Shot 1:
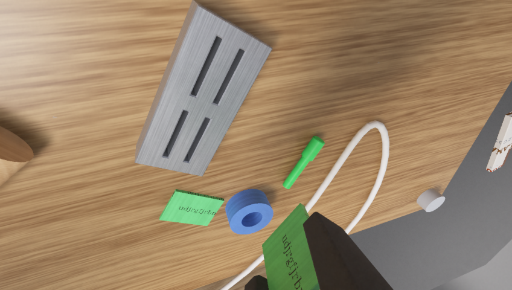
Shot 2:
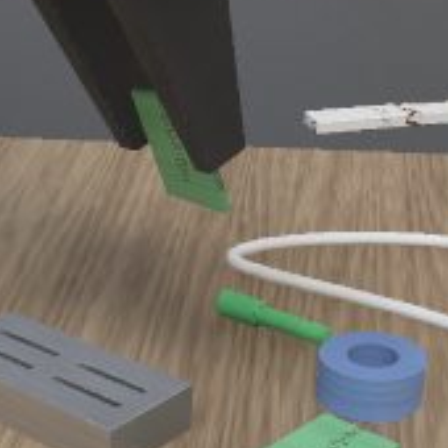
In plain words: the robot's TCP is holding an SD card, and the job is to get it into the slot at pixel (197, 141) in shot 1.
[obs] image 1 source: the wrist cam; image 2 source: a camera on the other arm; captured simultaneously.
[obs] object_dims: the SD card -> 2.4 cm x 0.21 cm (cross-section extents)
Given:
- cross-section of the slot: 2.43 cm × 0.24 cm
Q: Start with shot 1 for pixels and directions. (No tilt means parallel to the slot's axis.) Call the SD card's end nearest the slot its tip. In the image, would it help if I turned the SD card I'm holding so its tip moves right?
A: No
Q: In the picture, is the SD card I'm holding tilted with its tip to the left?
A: No
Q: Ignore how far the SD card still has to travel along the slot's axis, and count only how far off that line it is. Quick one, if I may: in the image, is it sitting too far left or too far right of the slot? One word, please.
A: right
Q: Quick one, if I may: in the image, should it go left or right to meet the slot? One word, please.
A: left
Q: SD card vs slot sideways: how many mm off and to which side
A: 21 mm, right
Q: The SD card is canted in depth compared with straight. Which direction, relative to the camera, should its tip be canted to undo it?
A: Toward the camera
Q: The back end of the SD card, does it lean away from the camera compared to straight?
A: No
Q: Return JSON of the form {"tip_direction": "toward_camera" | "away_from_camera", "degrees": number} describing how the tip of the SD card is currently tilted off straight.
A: {"tip_direction": "away_from_camera", "degrees": 18}
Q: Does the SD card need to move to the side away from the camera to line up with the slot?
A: No
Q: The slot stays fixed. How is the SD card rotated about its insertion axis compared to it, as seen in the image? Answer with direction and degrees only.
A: clockwise 10 degrees
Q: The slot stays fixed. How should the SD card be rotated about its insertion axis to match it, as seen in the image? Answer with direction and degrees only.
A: counterclockwise 10 degrees
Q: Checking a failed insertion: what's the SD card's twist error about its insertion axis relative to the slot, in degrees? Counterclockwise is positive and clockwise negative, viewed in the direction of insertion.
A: -10°
